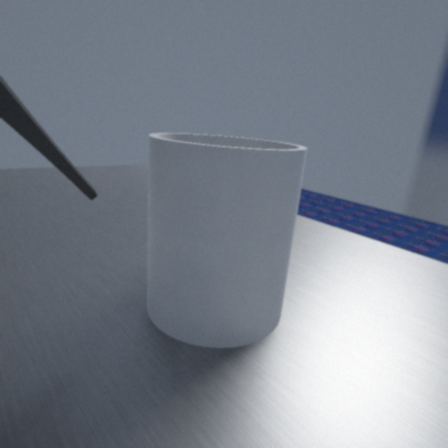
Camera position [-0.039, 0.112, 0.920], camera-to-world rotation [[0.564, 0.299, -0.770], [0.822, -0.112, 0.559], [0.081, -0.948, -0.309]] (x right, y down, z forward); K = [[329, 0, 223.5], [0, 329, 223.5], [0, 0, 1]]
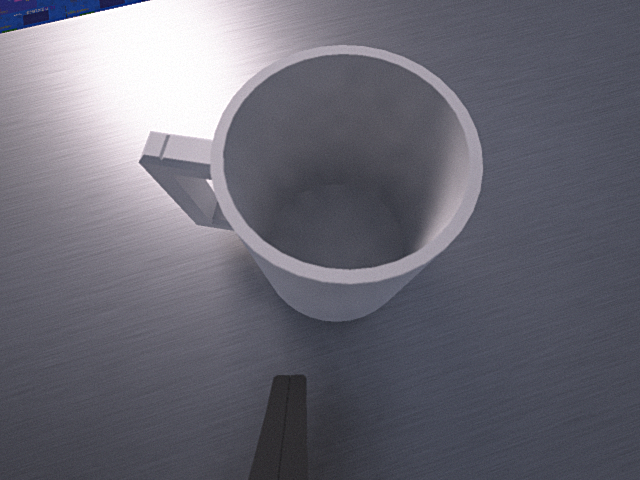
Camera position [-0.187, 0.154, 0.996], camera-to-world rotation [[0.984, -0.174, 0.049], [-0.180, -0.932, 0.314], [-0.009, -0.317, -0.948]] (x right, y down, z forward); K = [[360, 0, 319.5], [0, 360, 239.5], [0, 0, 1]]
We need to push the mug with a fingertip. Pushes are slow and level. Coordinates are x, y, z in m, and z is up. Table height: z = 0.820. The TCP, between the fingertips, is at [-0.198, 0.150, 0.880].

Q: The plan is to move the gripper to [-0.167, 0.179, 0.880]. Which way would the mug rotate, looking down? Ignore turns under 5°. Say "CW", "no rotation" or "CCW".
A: CCW
